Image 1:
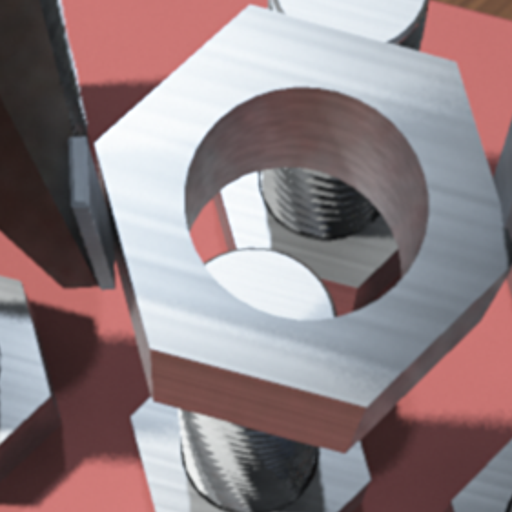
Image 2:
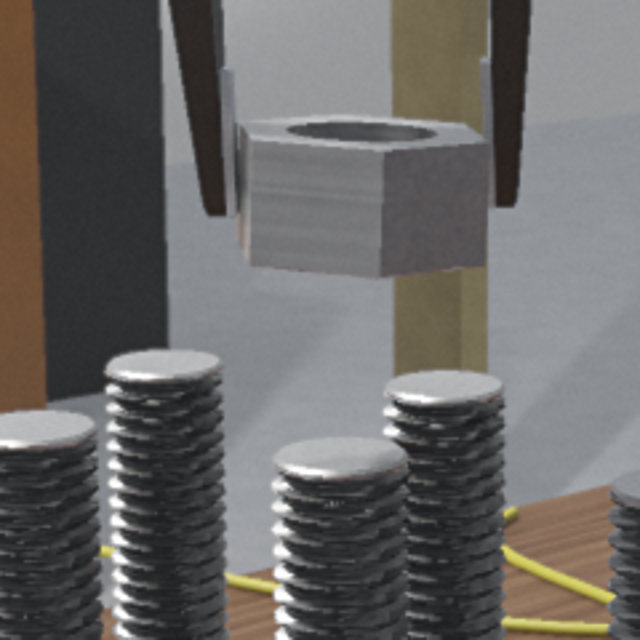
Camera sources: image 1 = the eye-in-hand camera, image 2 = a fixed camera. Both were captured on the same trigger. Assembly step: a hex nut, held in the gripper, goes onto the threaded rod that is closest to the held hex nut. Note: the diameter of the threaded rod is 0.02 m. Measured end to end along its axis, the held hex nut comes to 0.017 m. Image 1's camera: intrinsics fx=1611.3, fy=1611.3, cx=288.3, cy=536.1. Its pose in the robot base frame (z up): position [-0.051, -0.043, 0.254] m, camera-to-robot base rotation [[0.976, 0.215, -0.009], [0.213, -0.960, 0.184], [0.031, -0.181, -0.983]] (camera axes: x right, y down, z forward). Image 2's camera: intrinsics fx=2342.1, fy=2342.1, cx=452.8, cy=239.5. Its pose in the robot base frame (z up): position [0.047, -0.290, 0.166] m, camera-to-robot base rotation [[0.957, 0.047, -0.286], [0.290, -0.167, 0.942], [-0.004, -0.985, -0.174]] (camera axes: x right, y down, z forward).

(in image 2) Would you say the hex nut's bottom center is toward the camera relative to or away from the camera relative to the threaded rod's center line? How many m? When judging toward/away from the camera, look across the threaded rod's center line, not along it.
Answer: toward, 0.0045 m
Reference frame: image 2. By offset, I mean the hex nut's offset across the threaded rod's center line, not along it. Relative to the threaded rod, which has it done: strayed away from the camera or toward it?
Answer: toward
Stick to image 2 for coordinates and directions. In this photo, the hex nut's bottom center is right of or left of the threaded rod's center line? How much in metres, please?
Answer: right, 0.0028 m
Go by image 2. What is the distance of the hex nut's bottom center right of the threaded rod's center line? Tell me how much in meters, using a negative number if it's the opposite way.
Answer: 0.0028
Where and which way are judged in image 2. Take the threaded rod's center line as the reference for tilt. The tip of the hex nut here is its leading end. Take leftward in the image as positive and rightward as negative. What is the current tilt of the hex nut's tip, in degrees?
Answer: 2°
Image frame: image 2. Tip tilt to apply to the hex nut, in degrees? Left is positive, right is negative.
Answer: -2°
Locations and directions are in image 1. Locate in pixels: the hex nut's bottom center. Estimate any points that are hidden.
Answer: (292, 270)
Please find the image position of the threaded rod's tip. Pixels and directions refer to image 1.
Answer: (254, 325)
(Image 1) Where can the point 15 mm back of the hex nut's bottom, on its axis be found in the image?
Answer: (305, 210)
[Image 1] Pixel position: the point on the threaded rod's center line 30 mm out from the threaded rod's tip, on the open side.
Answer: (257, 228)
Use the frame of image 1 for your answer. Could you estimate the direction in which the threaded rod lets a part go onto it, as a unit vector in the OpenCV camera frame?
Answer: [-0.03, 0.18, 0.98]
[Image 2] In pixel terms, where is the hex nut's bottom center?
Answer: (358, 253)
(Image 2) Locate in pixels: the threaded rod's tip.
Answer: (340, 453)
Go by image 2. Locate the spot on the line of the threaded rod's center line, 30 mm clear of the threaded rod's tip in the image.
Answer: (338, 245)
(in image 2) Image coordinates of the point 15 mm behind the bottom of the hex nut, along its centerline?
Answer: (361, 146)
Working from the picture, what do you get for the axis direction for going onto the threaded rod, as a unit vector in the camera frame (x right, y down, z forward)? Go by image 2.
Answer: [0.00, 0.98, 0.17]
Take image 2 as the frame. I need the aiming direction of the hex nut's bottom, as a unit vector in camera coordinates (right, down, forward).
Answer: [-0.04, 0.98, 0.17]
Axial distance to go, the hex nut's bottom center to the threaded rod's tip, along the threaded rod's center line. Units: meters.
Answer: 0.0296 m
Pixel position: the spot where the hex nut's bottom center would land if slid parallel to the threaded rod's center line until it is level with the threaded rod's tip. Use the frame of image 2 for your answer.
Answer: (360, 461)
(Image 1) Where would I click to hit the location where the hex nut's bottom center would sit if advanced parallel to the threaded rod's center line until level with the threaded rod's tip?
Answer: (283, 360)
